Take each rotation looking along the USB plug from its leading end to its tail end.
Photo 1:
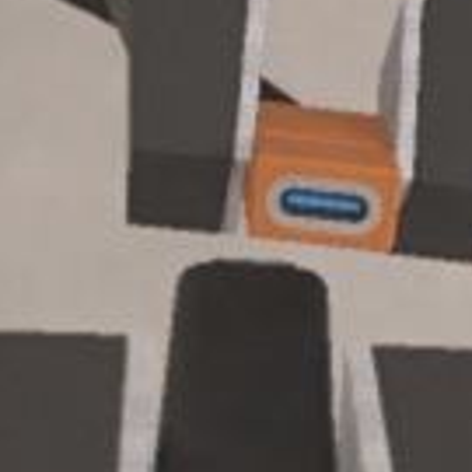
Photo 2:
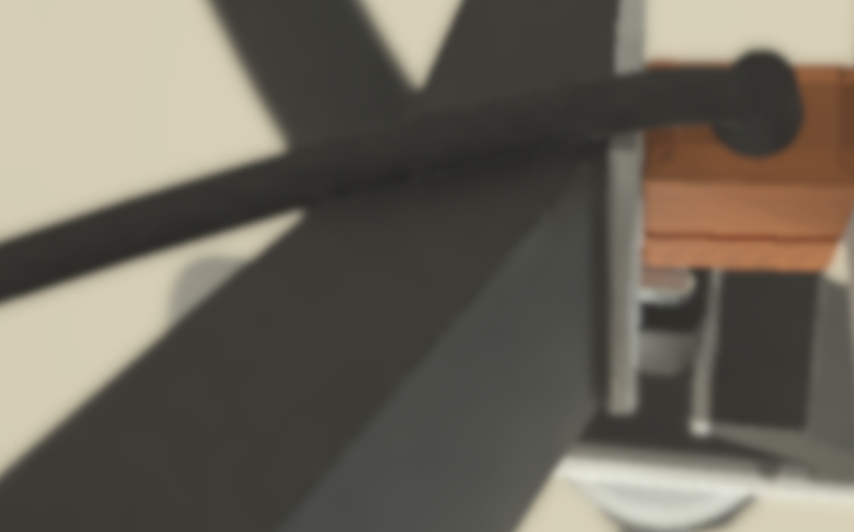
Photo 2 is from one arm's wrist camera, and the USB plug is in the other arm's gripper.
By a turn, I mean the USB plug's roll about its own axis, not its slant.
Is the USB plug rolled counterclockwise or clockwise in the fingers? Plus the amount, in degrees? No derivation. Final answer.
0°
